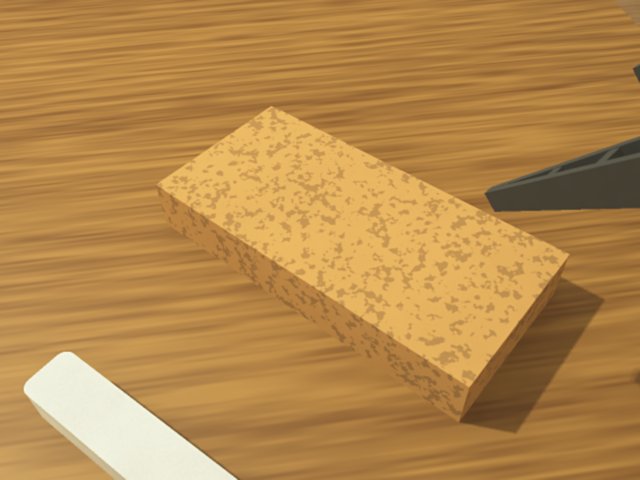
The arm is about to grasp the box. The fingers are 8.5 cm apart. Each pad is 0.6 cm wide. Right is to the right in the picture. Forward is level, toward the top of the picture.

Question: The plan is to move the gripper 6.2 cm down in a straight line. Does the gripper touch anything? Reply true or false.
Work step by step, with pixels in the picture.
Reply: Path of the gripper's tip: (573, 130) to (530, 257)
Height above the table: 7.6 cm to 1.5 cm
After 5.1 cm, a finger hits the box at (474, 310).
Answer: true
